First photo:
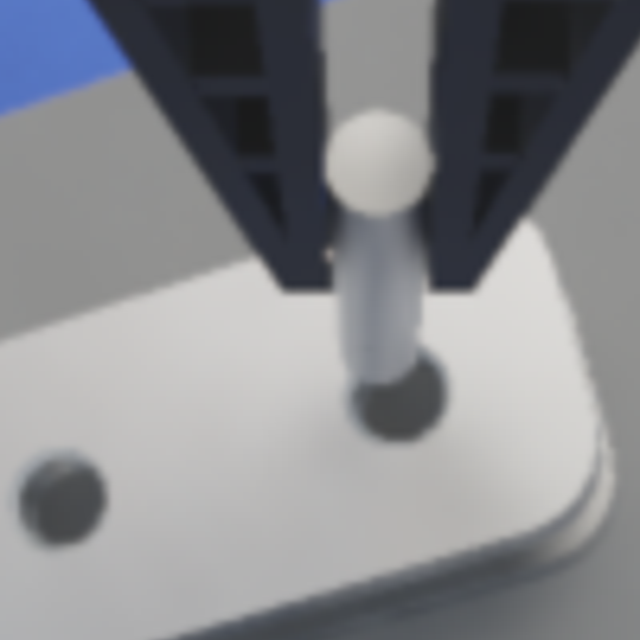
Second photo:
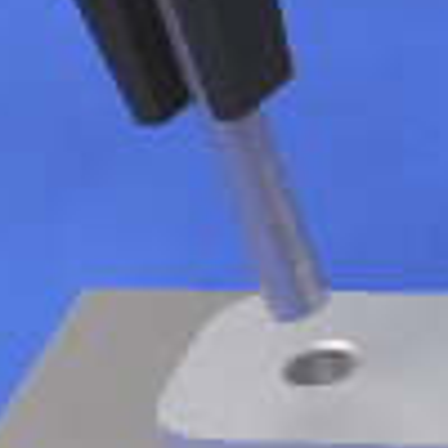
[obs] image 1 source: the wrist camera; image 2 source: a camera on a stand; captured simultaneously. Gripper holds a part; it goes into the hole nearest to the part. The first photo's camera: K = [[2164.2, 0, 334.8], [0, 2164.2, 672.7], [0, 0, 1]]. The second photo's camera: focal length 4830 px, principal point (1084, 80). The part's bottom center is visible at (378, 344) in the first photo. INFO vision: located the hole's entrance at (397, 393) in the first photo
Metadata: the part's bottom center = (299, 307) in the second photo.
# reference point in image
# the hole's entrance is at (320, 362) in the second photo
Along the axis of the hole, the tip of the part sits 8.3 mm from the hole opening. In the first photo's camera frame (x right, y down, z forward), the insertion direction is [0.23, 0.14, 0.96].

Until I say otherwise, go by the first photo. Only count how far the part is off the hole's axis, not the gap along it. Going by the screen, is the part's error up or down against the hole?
The error is up on the screen.
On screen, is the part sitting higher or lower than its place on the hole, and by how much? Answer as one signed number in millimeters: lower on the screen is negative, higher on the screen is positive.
+2.0 mm
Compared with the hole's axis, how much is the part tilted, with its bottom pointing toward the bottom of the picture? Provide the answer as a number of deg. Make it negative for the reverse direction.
-1
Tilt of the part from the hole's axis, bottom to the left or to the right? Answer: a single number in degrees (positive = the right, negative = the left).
-12
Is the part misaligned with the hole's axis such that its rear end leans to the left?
no
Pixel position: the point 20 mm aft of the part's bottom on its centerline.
(378, 270)
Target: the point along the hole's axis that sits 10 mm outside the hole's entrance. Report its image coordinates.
(373, 361)
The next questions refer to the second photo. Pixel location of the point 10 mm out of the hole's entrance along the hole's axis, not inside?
(306, 285)
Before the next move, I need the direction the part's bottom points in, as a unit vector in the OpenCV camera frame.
[0.25, 0.90, 0.37]
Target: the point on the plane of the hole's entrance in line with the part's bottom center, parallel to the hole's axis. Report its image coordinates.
(310, 371)
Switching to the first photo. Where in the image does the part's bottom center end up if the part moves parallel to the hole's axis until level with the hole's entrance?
(398, 371)
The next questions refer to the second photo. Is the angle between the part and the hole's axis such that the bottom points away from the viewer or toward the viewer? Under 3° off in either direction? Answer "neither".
toward
